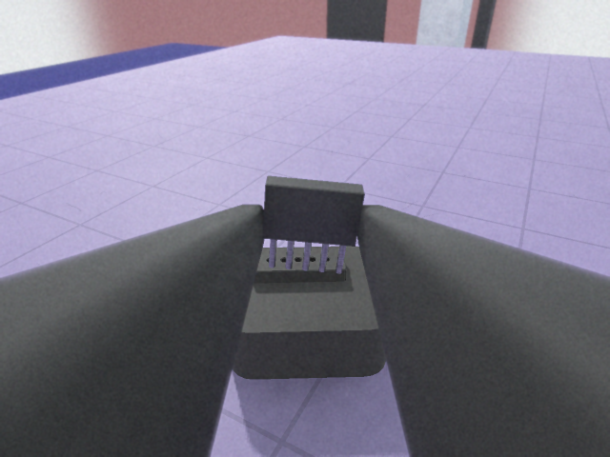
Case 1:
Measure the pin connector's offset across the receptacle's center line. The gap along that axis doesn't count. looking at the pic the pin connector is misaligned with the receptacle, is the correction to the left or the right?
to the left

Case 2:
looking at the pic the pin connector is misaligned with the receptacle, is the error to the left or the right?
to the right

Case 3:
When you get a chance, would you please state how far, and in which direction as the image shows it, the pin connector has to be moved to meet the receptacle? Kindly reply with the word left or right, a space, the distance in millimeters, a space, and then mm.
left 2.3 mm

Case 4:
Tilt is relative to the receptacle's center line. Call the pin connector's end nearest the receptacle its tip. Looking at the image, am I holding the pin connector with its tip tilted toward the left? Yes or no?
Yes

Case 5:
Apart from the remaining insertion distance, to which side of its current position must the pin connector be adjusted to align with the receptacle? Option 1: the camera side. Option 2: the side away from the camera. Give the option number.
2
